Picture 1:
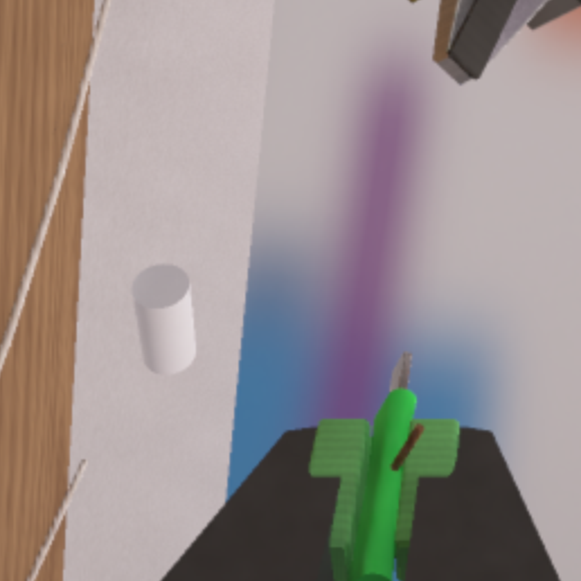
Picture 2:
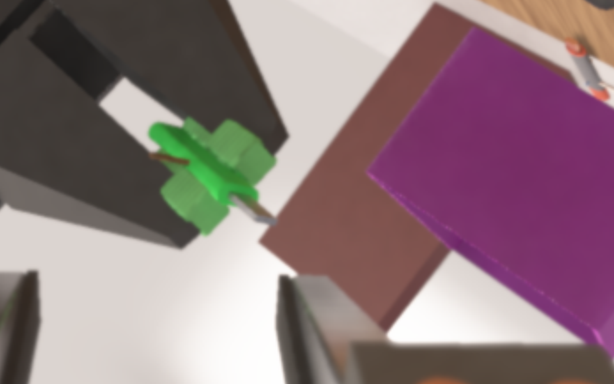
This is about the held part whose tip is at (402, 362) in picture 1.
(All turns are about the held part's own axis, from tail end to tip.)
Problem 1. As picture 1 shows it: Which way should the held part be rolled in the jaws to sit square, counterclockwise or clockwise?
Counterclockwise
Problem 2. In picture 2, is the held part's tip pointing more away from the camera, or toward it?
Toward
